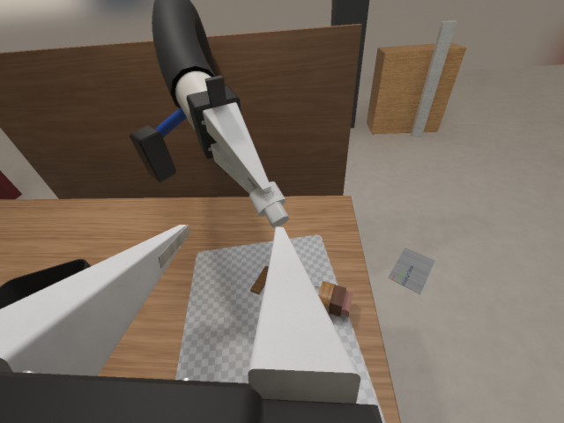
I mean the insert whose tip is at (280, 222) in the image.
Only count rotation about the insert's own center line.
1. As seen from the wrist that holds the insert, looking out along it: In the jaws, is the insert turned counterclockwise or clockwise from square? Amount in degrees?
clockwise, 18°

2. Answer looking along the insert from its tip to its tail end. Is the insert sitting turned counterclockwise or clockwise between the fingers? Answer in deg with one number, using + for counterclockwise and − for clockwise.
18

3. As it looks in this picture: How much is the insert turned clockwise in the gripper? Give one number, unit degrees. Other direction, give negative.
-18

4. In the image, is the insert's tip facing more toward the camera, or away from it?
toward

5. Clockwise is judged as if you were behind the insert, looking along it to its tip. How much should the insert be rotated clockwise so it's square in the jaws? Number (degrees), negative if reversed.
-18
